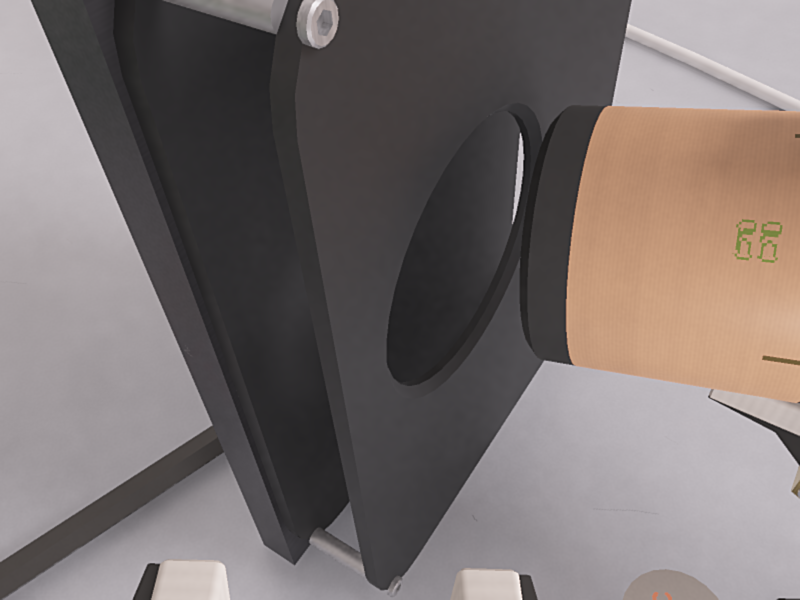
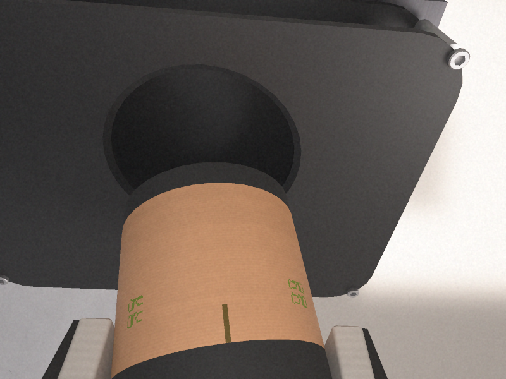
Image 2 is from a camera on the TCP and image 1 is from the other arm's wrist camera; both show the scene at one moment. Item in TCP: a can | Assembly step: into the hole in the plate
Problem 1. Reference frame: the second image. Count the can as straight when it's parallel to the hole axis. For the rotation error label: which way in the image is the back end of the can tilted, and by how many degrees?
Right, 10°
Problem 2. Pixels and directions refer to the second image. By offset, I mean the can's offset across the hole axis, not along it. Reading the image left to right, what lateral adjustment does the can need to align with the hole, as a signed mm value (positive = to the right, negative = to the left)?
-4 mm
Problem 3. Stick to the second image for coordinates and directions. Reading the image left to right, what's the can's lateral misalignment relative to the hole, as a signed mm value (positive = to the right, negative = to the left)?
+4 mm
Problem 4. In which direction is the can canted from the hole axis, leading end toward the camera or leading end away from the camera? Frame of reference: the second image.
toward
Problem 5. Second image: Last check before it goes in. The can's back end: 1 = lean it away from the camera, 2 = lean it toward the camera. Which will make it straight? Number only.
2
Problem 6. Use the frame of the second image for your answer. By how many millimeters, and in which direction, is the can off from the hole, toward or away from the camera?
11 mm away from the camera
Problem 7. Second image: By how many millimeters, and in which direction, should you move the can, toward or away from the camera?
11 mm toward the camera
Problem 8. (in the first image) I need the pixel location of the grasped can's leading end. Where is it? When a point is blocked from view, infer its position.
[551, 234]
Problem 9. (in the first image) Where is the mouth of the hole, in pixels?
[473, 257]
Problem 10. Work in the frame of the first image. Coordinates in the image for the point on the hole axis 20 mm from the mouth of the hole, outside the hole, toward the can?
[565, 294]
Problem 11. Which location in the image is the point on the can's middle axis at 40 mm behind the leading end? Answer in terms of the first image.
[771, 256]
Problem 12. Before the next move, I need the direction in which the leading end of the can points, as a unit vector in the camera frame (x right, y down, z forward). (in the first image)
[-0.91, -0.13, 0.39]
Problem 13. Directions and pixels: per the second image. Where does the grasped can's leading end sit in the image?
[208, 210]
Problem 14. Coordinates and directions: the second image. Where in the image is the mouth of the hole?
[203, 159]
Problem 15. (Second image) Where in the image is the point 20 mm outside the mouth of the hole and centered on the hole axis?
[197, 202]
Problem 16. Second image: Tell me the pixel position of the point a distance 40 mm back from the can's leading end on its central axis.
[219, 341]
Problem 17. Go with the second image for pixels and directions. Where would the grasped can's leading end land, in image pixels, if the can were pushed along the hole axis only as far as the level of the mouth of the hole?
[210, 187]
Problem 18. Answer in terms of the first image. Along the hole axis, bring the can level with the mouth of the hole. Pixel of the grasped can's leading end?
[500, 215]
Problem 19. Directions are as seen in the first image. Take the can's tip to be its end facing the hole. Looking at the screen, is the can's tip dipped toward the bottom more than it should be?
Yes
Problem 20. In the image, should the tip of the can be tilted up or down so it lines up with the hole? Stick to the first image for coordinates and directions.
up
